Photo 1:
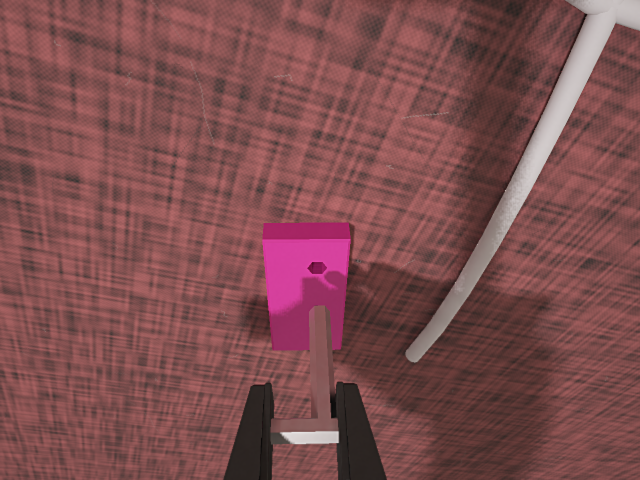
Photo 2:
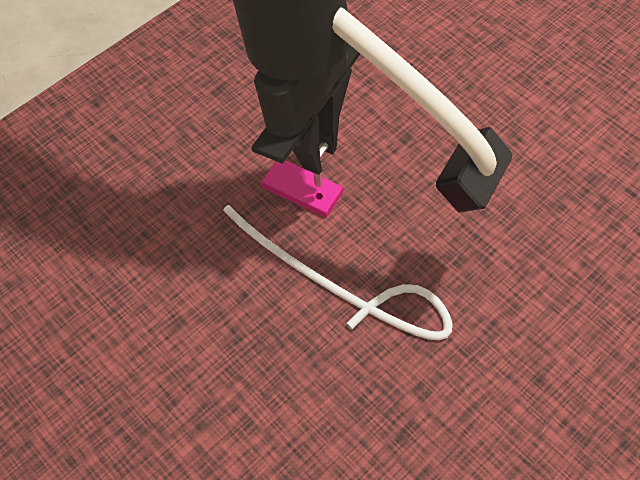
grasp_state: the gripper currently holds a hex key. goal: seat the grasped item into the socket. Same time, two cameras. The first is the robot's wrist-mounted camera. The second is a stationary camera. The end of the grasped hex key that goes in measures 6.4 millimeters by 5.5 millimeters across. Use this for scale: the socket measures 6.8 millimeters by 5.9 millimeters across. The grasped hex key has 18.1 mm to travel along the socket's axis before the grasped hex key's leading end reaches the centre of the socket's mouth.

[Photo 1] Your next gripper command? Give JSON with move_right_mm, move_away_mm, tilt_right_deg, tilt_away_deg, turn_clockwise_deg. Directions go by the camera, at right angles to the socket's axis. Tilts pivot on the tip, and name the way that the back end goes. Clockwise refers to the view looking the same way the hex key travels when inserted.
{"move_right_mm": -0.1, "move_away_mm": 0.1, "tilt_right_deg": 0, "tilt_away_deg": 0, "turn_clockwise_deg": 0}
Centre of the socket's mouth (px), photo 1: [317, 268]
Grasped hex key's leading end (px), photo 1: [319, 310]
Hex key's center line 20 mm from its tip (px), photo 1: [321, 368]
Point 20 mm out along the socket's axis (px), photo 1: [319, 315]
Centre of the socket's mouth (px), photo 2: [319, 196]
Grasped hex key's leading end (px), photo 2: [318, 184]
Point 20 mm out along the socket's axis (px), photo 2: [318, 182]
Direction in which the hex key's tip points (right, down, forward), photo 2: [0.03, 0.49, 0.87]
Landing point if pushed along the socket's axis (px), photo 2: [319, 196]
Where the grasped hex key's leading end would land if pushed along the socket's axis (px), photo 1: [317, 267]
